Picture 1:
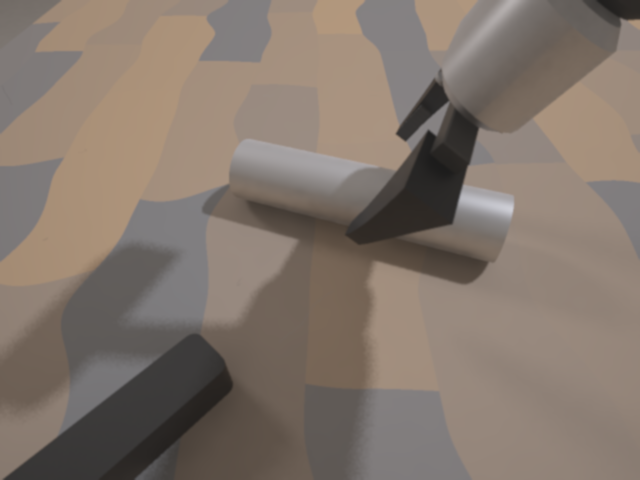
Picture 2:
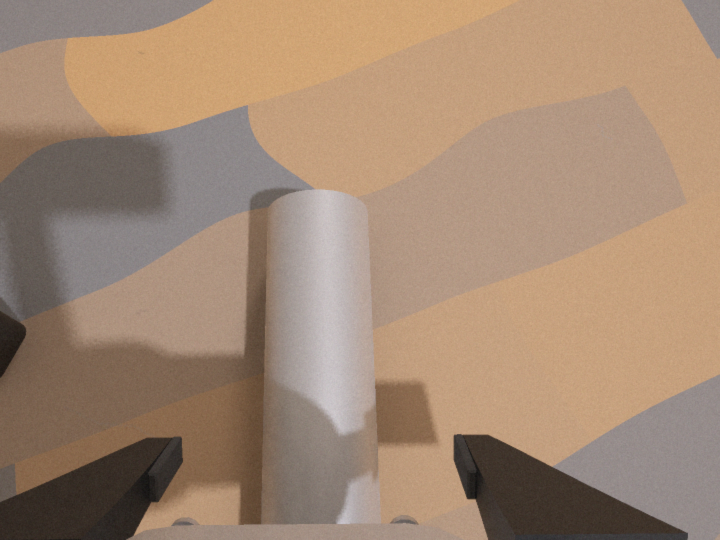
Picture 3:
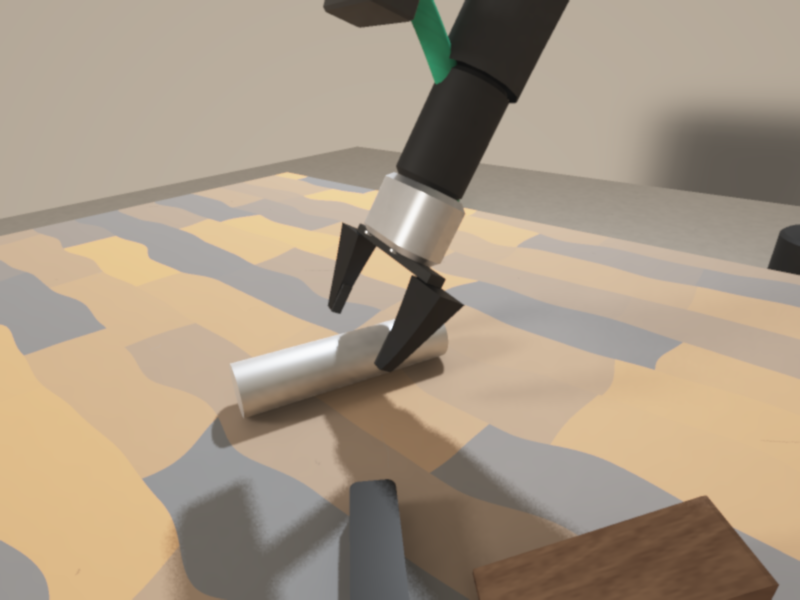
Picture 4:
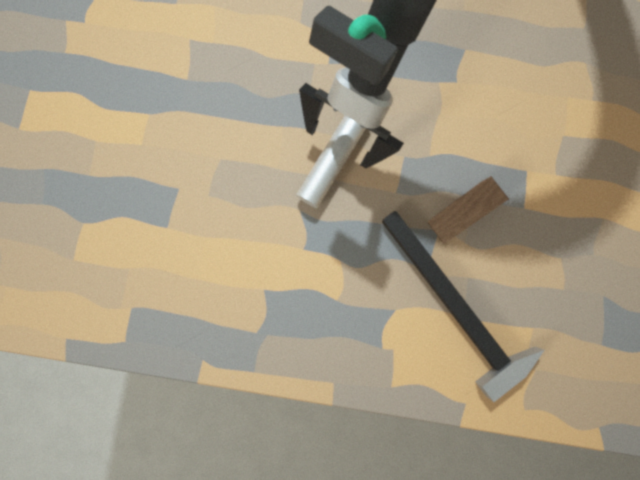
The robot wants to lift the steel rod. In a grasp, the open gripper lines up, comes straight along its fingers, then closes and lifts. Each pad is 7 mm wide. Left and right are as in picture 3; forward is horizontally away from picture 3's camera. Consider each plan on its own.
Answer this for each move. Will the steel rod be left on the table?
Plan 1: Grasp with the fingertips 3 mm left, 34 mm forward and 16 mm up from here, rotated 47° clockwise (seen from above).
Yes.
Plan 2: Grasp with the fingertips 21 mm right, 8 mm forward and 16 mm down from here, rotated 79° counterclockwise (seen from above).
Yes.
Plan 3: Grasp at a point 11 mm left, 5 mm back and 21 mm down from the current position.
No.
